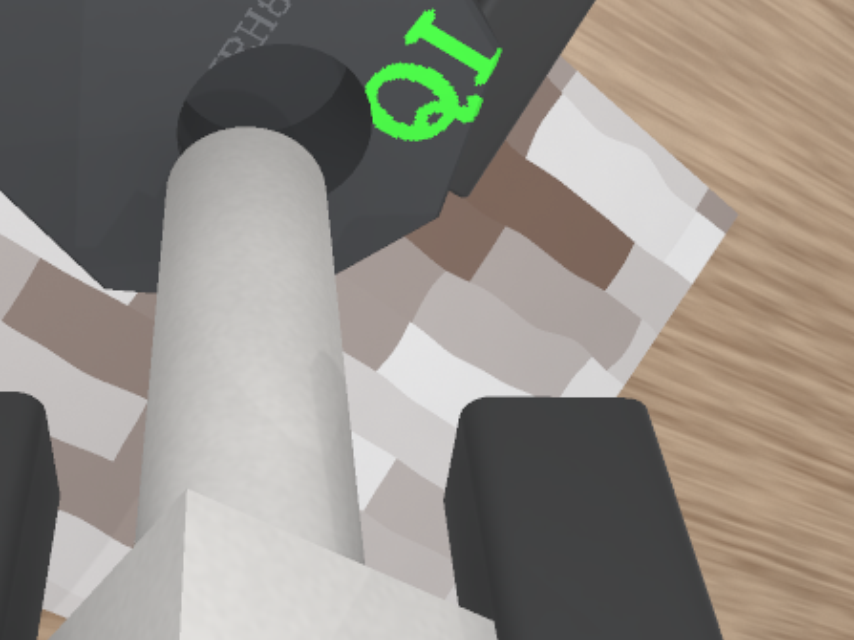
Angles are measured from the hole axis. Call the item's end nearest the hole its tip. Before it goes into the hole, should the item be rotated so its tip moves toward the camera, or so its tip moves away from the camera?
It should be rotated so its tip moves toward the camera.

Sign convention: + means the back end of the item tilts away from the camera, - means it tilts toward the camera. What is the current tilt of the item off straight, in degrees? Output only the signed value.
-4

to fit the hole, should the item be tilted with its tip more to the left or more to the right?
left

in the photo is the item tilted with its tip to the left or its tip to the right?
right

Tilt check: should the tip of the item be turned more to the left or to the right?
left

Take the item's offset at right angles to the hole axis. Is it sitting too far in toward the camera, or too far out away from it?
Too far out away from it

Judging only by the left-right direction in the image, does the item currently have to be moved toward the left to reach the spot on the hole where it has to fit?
No

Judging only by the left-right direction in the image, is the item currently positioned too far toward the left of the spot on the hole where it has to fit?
Yes
